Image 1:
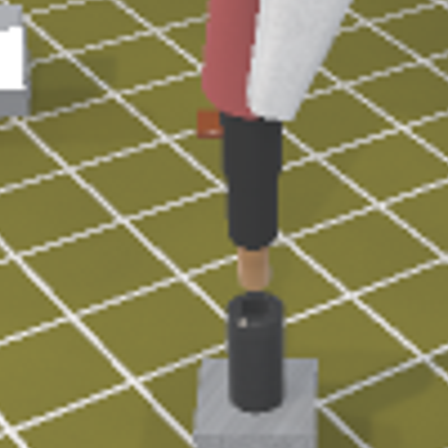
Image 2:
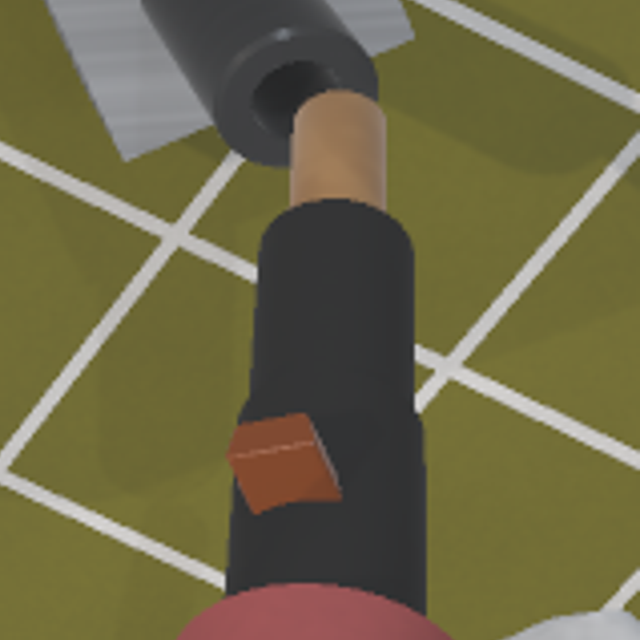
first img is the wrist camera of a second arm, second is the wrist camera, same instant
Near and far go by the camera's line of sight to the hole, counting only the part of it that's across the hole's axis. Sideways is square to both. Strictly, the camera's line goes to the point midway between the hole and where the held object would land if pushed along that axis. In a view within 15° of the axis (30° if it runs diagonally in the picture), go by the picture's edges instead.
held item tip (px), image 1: (254, 279)
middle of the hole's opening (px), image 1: (255, 306)
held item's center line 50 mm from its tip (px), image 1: (249, 48)
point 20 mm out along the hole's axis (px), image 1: (253, 196)
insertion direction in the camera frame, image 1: [-0.08, 0.82, 0.57]
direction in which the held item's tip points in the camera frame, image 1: [-0.13, 0.59, 0.80]
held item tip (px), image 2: (340, 124)
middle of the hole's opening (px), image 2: (297, 100)
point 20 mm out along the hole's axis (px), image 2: (416, 271)
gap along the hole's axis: 4.4 mm
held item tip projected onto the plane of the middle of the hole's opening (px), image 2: (315, 90)
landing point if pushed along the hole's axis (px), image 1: (254, 302)
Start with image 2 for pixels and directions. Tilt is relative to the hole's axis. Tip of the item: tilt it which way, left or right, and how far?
19° to the left
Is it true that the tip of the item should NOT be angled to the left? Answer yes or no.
no
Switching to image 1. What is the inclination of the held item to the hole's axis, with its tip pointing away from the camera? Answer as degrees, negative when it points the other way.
19
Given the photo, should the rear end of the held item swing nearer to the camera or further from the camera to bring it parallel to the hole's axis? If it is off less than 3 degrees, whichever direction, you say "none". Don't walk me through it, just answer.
further
